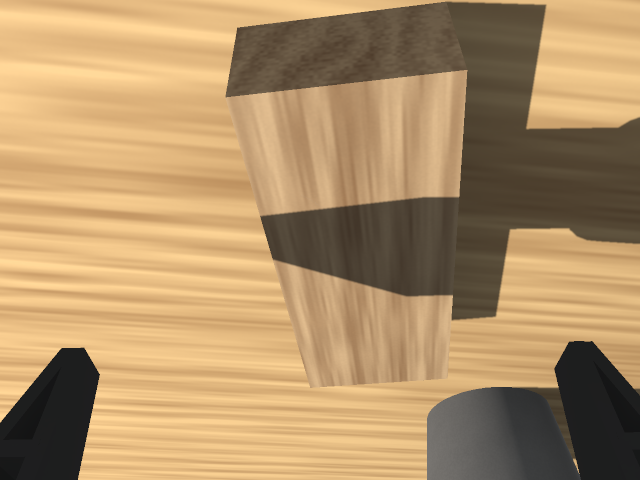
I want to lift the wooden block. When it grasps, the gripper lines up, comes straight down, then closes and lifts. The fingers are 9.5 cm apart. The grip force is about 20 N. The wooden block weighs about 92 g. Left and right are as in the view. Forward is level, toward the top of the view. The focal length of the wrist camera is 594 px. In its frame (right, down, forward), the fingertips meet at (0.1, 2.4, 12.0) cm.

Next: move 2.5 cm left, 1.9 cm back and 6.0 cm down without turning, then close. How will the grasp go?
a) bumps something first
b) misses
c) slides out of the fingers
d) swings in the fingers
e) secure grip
a

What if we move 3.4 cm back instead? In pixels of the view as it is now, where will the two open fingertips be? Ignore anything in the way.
(132, 433) and (519, 428)
